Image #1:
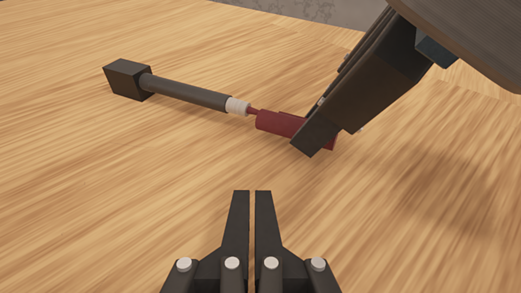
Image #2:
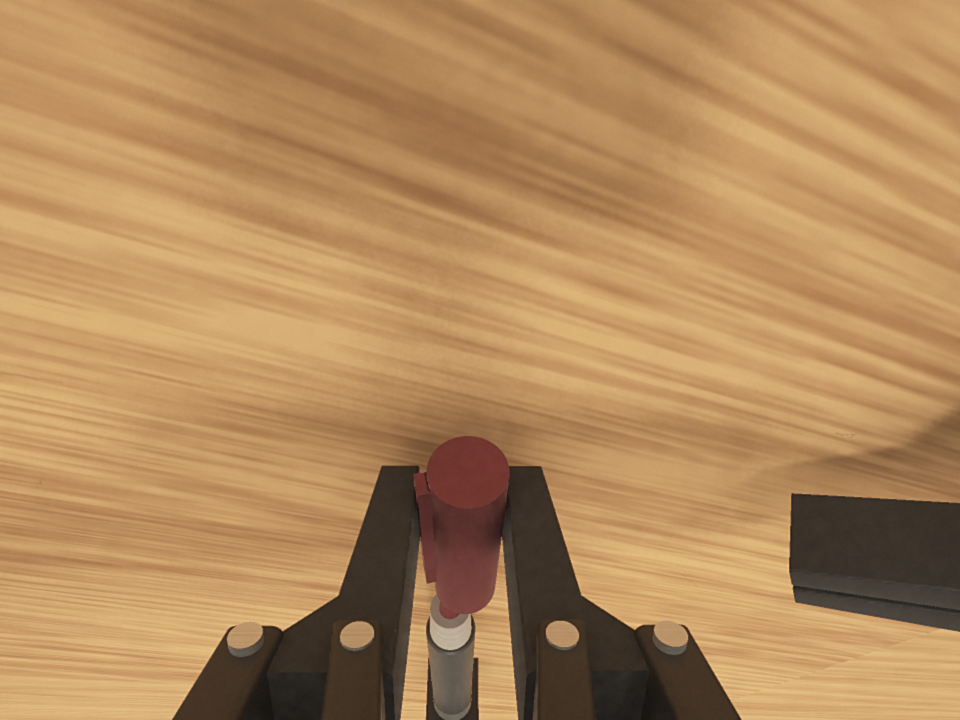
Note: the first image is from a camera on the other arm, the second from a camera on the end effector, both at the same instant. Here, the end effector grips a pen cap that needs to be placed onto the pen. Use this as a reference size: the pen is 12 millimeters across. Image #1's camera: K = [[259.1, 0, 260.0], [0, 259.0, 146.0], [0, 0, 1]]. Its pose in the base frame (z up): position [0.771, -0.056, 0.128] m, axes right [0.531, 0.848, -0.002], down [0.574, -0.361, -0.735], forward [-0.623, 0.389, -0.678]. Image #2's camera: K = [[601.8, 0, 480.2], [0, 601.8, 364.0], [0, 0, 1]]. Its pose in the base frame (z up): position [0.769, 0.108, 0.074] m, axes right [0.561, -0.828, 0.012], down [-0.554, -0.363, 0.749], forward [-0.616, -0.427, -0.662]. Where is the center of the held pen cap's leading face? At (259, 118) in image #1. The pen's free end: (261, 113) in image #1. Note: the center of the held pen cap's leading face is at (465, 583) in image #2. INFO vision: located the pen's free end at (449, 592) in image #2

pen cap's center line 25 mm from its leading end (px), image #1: (291, 127)
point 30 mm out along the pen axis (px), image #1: (299, 124)
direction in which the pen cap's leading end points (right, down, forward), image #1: [-0.90, -0.28, 0.33]
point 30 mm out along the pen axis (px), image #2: (448, 541)
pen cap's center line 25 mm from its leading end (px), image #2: (466, 542)
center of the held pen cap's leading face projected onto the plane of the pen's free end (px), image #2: (465, 584)
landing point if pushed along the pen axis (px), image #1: (258, 118)
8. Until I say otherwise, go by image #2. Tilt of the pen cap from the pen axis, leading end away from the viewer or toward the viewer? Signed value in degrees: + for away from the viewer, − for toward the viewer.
+1
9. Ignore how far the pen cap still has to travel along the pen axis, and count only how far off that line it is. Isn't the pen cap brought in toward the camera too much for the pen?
No
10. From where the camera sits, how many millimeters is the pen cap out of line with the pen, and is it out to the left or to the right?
4.0 mm, to the right
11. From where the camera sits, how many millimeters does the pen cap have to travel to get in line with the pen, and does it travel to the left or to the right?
4.0 mm, to the left
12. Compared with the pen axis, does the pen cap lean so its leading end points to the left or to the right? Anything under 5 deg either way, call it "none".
none
